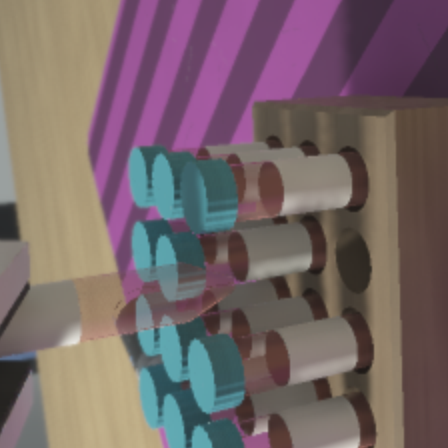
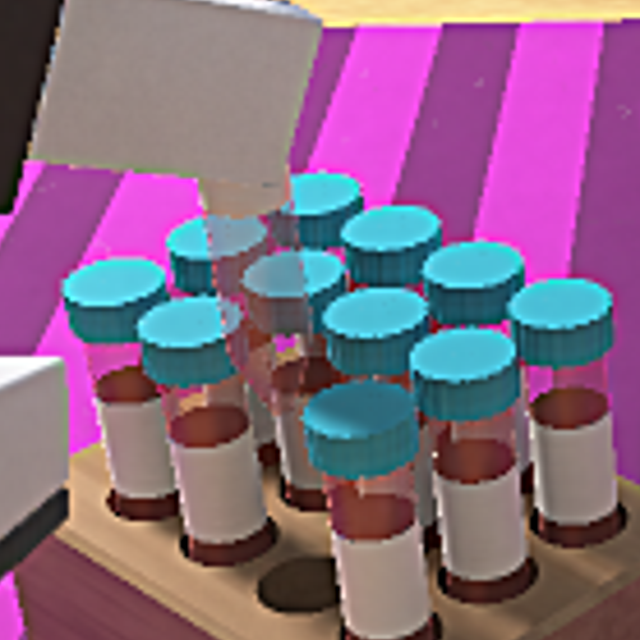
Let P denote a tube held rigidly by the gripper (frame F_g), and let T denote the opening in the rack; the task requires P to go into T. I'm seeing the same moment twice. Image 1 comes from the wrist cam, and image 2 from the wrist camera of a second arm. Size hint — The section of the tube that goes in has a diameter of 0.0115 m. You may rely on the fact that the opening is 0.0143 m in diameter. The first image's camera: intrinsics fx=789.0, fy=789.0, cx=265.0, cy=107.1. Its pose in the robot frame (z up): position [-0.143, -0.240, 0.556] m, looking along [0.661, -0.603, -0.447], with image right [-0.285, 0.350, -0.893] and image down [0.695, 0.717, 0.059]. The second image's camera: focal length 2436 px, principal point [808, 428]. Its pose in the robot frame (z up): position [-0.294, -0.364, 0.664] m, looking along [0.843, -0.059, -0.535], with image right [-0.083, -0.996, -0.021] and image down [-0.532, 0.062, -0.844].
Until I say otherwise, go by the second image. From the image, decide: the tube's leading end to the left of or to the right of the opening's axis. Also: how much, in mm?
Right, 0.2 mm
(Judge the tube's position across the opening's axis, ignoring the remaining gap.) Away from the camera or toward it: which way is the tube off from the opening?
away
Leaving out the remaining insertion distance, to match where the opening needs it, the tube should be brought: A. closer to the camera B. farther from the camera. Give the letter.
A
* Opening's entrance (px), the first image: [352, 260]
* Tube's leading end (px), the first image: [232, 283]
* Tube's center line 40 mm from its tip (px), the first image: [29, 318]
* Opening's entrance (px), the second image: [307, 584]
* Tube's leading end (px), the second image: [281, 409]
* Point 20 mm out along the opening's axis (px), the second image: [288, 466]
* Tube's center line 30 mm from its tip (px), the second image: [249, 212]
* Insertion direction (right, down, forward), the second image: [0.02, 0.84, 0.54]
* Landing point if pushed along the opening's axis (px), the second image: [308, 579]
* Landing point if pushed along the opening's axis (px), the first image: [351, 263]
